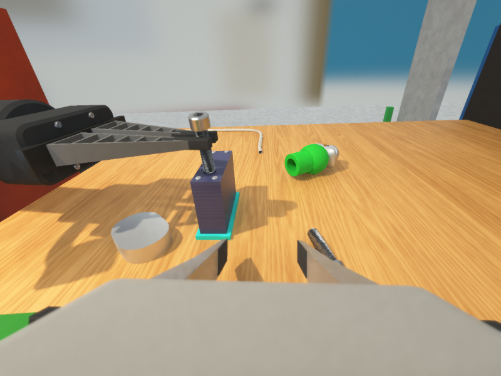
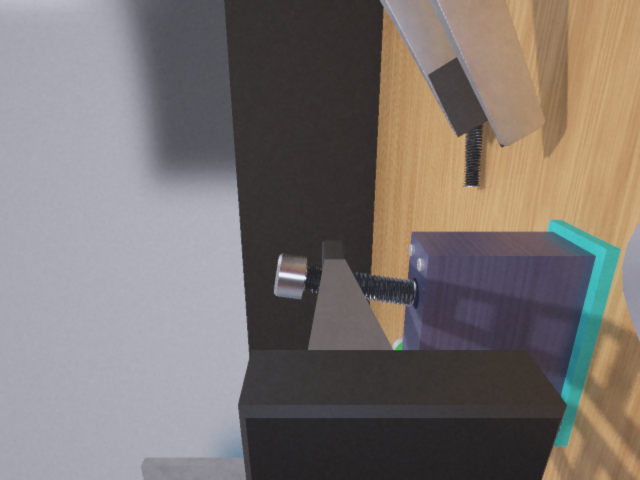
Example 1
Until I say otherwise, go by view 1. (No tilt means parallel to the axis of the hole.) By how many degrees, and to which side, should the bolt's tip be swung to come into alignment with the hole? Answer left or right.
3 degrees, left
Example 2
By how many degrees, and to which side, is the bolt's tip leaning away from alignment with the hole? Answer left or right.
3 degrees, right
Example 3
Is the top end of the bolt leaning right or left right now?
Left
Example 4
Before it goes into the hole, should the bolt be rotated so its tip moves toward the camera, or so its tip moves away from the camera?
It should be rotated so its tip moves toward the camera.
